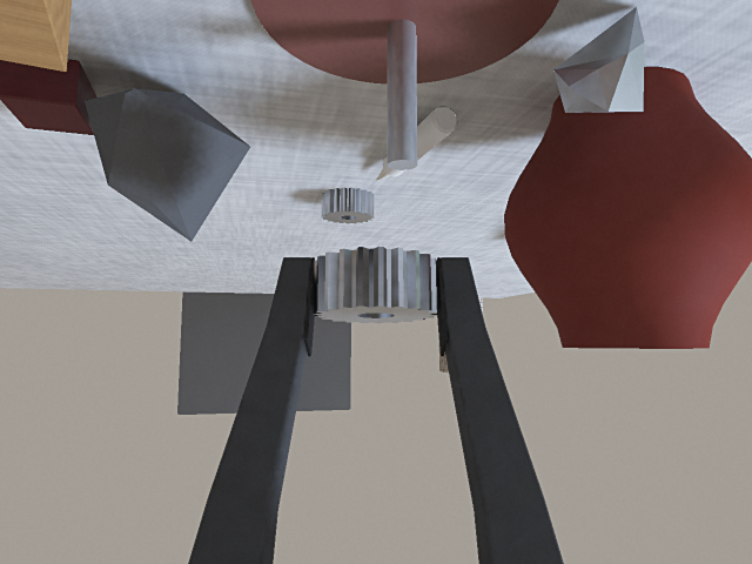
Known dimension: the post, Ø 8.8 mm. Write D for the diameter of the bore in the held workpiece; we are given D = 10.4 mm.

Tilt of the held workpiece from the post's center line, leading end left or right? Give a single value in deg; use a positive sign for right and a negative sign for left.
0
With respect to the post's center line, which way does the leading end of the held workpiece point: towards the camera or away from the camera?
away
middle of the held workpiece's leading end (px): (375, 262)
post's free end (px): (402, 165)
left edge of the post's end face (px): (387, 165)
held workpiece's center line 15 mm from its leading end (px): (375, 315)
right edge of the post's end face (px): (417, 165)
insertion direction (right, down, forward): [0.00, -0.99, 0.12]
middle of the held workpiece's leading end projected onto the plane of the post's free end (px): (375, 165)
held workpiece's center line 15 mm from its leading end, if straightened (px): (375, 315)
